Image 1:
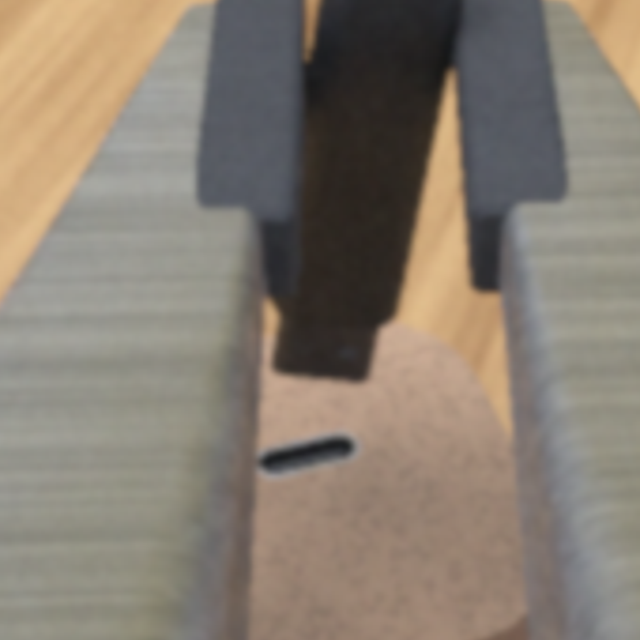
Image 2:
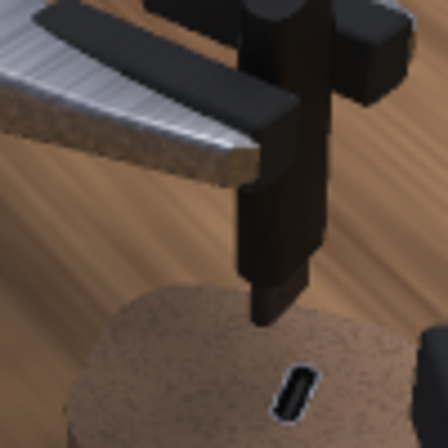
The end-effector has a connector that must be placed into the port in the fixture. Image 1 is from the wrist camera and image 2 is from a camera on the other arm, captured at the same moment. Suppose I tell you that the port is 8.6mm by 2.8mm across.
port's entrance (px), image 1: (307, 454)
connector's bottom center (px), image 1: (320, 371)
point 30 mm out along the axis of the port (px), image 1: (321, 175)
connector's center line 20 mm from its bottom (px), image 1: (358, 172)
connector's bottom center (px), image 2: (279, 302)
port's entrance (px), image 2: (295, 393)
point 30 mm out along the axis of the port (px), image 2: (312, 165)
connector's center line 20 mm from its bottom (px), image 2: (283, 160)
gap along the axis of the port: 11.8 mm
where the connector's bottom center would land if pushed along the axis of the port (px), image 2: (273, 387)
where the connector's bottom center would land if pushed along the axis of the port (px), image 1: (314, 475)
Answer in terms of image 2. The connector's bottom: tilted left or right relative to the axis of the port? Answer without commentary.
right
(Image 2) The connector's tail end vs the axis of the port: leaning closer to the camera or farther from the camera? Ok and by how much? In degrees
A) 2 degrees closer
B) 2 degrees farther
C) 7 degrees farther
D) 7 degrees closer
D
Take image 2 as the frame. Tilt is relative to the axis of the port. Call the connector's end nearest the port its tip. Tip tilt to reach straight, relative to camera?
7° toward the camera.
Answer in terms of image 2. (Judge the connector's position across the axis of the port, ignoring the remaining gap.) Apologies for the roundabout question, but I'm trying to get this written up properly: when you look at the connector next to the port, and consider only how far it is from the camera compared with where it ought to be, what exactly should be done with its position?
Move it closer to the camera
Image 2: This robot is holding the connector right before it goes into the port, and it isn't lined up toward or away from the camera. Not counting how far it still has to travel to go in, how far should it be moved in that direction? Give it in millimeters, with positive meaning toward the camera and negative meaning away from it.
+0.7 mm
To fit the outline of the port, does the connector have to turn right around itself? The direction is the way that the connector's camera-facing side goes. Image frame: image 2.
yes
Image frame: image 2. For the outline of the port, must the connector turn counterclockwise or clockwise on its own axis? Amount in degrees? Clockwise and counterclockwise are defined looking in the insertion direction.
18 degrees counterclockwise
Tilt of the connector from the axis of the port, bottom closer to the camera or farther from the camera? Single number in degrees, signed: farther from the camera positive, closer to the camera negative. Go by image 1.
-2
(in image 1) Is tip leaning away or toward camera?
toward
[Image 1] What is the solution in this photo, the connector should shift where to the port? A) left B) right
A
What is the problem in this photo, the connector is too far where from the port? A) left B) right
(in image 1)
B
